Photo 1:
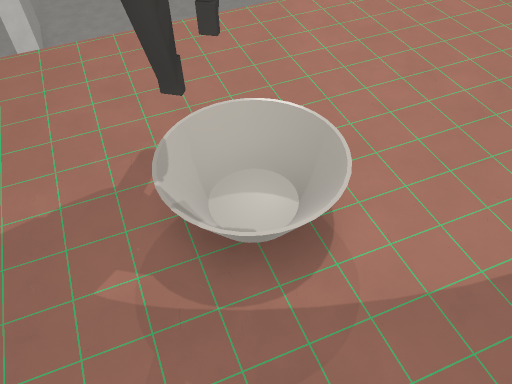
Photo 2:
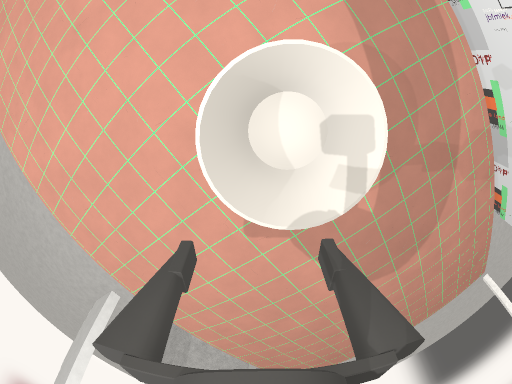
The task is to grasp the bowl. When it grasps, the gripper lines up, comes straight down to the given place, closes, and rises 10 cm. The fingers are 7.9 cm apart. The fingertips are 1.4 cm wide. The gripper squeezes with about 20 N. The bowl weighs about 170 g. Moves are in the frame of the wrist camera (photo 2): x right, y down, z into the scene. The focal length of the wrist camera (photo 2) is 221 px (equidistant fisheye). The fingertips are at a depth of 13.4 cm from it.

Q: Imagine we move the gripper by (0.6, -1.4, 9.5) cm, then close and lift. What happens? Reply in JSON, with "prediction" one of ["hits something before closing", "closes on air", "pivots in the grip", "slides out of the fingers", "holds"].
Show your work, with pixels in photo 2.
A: Open fingertips: (224, 214) and (299, 213)
Their height above the table: 2.8 cm
Way in: a finger hits the bowl at (305, 227).
Answer: {"prediction": "hits something before closing"}
